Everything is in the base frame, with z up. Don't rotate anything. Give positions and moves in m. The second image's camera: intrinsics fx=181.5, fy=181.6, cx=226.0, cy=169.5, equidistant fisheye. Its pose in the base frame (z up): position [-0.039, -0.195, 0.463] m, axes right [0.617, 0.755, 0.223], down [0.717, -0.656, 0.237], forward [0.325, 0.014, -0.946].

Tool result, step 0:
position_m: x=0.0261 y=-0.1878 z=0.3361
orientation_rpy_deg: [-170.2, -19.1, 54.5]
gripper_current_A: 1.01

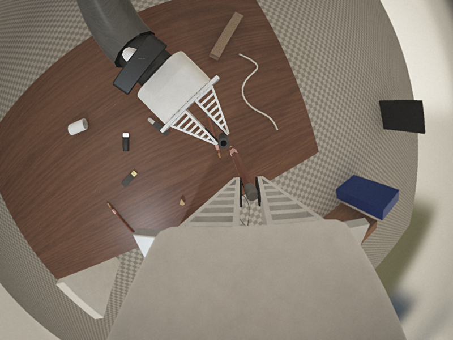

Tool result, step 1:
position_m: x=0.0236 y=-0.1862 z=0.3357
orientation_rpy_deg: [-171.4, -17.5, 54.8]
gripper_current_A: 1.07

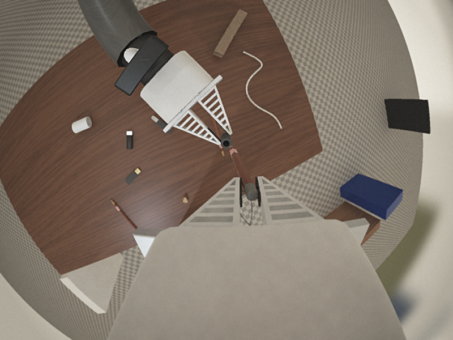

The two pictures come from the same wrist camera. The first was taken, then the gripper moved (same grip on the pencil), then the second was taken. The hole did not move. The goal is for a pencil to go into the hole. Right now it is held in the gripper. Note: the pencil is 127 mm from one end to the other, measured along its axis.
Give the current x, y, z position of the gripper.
x=0.0236 y=-0.1862 z=0.3357

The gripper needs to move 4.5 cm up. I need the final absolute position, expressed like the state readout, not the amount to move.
x=0.0236 y=-0.1862 z=0.3807
